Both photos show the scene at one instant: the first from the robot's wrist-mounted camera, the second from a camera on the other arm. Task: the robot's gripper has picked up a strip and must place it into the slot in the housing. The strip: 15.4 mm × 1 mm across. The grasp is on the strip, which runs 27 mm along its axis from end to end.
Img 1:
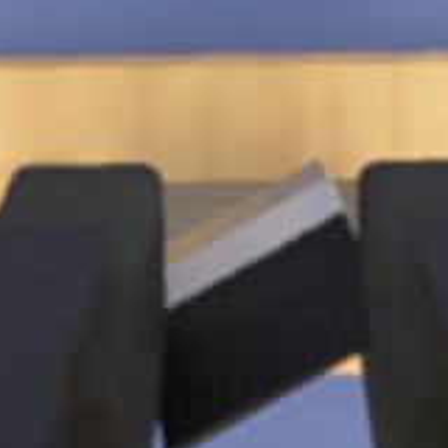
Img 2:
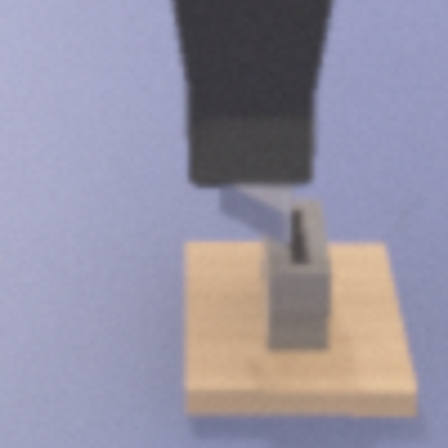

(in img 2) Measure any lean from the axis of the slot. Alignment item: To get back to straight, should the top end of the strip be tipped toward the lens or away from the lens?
The top end should be tipped 7° toward the lens.

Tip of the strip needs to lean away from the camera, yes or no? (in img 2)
Yes

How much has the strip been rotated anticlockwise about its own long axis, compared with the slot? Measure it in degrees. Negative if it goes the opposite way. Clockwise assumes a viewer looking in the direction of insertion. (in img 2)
28

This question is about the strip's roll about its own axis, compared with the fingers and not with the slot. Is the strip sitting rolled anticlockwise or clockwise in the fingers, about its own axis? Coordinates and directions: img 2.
Anticlockwise

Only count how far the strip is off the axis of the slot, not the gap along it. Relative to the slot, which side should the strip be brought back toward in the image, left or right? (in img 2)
Right

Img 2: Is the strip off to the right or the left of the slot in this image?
The left

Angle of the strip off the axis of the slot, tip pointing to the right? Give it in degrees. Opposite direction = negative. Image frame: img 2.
0
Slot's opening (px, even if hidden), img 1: (231, 275)
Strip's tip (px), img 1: (230, 215)
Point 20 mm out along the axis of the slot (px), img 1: (226, 405)
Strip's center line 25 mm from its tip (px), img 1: (276, 374)
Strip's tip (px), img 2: (254, 227)
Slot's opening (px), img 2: (296, 235)
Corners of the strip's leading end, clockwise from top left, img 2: (219, 211), (226, 210), (290, 244), (283, 245)
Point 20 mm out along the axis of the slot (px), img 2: (303, 78)
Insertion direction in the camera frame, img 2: [-0.01, 0.88, 0.47]
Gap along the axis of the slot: 1.0 mm
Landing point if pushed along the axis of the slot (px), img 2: (253, 234)
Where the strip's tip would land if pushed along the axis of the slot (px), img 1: (230, 210)

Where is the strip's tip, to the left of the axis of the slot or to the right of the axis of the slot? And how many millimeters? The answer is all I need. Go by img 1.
Left, 0.2 mm
